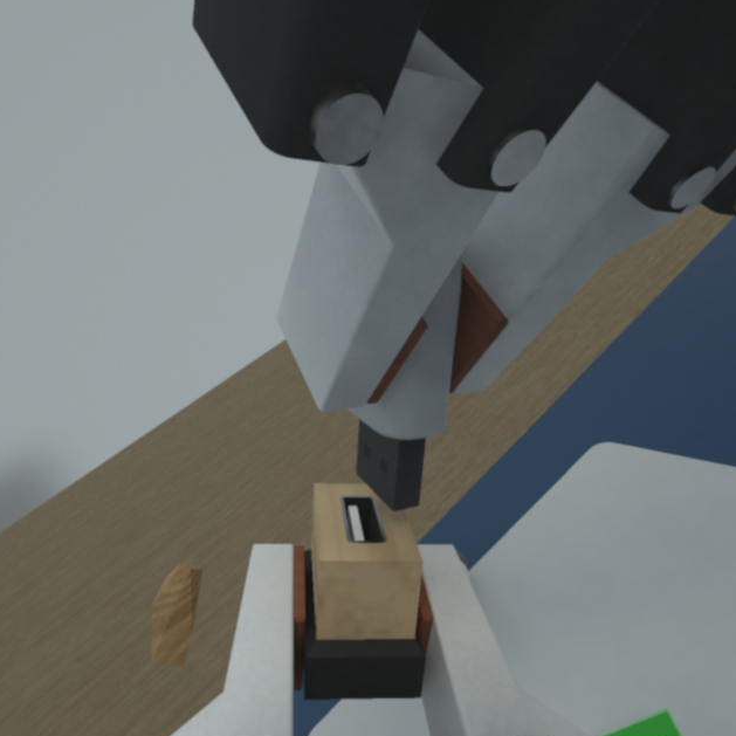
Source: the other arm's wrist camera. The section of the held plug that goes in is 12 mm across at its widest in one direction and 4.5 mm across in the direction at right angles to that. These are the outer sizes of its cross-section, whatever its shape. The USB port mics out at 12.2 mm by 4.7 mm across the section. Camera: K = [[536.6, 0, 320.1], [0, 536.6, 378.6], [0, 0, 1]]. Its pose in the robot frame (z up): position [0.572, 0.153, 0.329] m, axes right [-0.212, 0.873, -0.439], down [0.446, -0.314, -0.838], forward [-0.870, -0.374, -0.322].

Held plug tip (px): (385, 490)
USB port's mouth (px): (361, 517)
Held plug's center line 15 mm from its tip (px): (393, 397)
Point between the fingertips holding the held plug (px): (384, 354)
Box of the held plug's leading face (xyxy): [355, 470, 420, 512]
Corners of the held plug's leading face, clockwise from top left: (355, 474), (379, 470), (420, 507), (392, 512)
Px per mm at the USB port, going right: 6.5
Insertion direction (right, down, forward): [-0.04, 0.95, 0.30]
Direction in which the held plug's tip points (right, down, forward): [-0.03, 0.95, 0.30]
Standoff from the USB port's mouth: 5 mm
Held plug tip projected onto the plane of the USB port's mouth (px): (383, 517)
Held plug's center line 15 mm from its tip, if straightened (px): (393, 397)
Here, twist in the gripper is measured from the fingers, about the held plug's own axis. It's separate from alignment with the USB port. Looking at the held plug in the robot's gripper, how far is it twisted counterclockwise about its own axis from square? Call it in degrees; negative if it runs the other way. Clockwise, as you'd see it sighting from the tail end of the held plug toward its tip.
-7
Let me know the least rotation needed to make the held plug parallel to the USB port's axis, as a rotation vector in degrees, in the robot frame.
[0, 0, 0]
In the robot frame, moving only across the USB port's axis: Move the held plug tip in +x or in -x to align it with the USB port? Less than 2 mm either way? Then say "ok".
ok
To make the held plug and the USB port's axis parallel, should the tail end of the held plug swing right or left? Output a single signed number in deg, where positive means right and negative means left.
0
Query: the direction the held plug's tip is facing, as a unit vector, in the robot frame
[0.17, -0.44, -0.88]
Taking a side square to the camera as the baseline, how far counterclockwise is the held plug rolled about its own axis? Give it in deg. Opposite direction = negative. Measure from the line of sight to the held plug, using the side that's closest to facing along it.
32
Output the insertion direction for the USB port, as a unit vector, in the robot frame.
[0.17, -0.44, -0.88]
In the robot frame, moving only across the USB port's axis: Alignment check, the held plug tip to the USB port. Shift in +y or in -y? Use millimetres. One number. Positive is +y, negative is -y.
-3
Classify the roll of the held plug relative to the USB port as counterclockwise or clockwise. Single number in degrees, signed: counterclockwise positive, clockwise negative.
20
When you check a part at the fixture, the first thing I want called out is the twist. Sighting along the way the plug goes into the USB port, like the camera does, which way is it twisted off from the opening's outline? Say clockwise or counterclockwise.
counterclockwise
